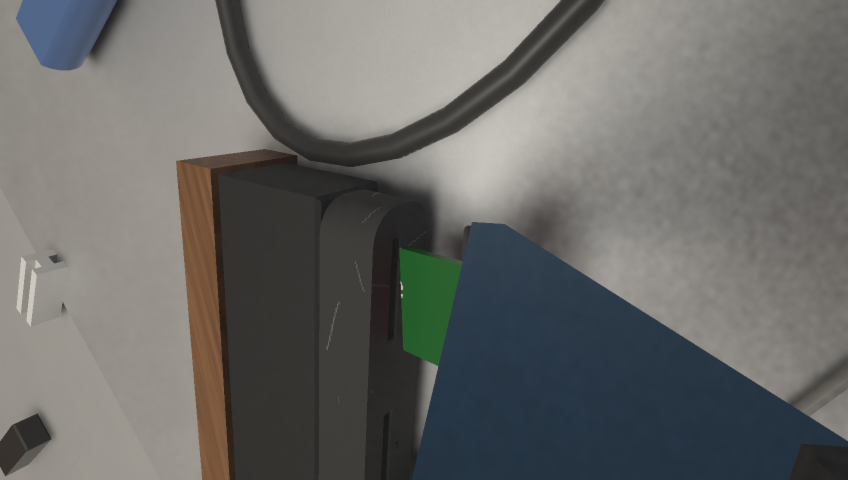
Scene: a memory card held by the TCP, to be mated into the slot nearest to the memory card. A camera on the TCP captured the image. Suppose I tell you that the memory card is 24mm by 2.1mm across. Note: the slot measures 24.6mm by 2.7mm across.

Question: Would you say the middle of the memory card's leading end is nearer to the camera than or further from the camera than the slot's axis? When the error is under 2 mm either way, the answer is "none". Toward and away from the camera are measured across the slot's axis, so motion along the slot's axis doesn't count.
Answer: none
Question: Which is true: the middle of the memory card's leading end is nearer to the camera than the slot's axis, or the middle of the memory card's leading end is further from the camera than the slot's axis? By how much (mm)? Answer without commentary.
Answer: 0 mm
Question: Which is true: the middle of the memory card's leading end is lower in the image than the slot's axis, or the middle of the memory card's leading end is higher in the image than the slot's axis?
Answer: Lower
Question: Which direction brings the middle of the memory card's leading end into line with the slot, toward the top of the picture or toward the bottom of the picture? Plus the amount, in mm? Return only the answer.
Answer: Up, 1 mm
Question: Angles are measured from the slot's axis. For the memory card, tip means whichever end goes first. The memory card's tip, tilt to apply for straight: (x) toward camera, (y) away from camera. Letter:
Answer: x
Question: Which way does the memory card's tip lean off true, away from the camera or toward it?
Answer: Away
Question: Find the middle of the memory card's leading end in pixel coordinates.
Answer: (404, 298)
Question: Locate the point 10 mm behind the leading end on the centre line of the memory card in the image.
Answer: (436, 310)
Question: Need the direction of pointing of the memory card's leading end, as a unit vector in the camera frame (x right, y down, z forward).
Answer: [-0.69, -0.17, 0.70]
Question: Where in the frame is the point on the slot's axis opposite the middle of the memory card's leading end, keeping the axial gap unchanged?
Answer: (404, 294)
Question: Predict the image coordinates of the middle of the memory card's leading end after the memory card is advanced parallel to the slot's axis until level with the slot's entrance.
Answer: (394, 295)
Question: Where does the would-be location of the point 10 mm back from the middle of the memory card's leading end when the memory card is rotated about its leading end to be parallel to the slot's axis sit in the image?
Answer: (443, 311)
